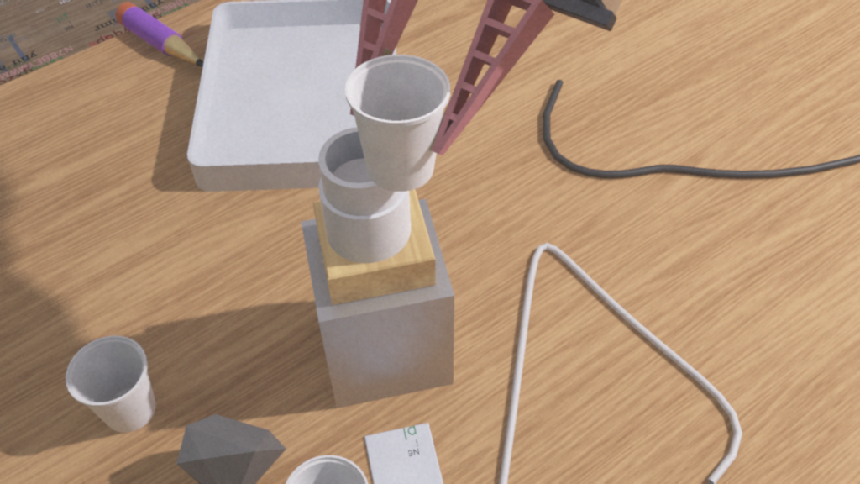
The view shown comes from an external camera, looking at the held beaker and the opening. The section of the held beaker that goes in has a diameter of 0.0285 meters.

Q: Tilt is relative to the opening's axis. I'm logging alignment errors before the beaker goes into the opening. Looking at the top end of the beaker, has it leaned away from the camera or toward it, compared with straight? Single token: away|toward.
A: away
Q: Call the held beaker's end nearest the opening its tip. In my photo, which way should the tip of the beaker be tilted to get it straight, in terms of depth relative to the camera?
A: Away from the camera
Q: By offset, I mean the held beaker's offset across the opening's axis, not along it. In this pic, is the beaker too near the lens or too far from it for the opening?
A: Too near
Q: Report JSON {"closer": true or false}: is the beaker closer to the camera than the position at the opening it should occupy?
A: {"closer": true}
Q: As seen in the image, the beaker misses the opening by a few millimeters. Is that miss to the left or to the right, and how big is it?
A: To the right, 17 mm
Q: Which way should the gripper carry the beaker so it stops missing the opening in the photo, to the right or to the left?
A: It should carry it to the left.
